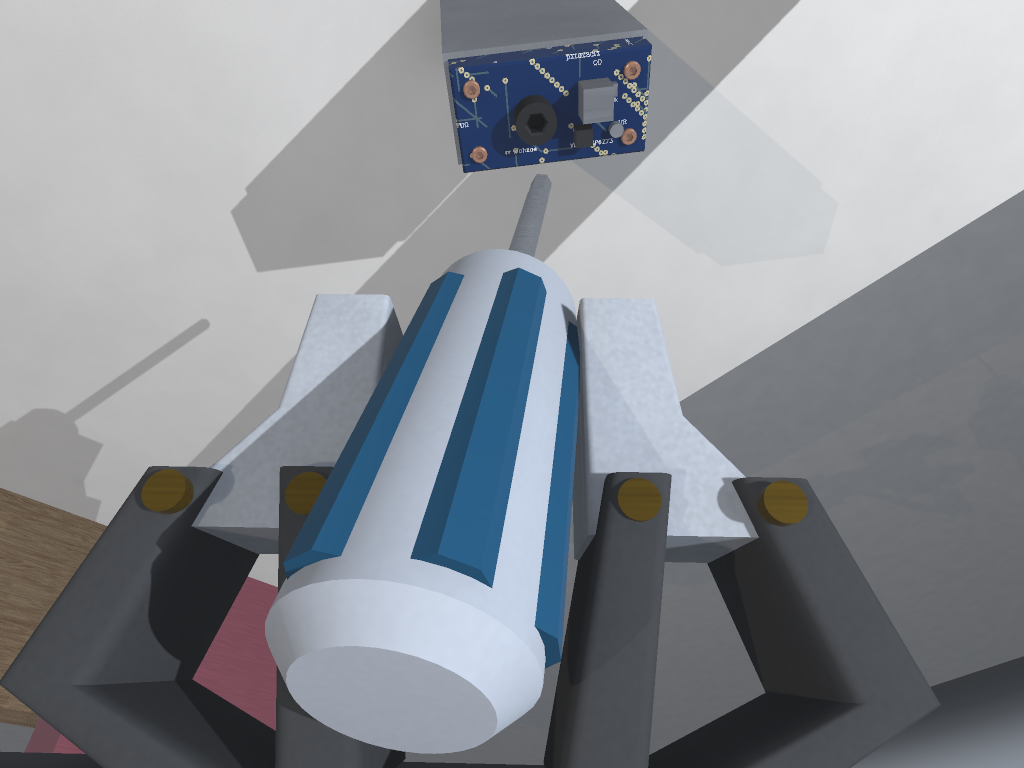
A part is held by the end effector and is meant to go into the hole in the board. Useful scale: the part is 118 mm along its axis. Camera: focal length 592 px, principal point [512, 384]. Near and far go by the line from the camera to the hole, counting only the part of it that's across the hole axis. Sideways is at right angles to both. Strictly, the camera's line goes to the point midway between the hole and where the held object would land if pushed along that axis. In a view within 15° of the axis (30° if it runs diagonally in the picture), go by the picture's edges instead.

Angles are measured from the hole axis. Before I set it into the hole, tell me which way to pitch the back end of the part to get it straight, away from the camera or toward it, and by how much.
Away from the camera by 10°
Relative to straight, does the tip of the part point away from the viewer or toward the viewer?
away
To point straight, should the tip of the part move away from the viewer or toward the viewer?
toward
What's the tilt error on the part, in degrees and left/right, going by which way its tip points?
10° right
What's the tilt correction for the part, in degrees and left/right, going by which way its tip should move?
10° left
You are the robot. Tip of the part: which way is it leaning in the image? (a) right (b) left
a
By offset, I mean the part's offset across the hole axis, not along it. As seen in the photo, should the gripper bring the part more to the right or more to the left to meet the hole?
It should bring it more to the right.
